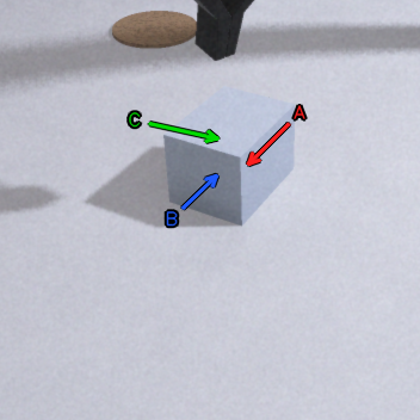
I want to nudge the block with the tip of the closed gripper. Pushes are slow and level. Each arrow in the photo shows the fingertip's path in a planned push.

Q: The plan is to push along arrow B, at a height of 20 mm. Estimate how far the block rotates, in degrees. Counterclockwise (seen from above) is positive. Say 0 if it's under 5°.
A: 0
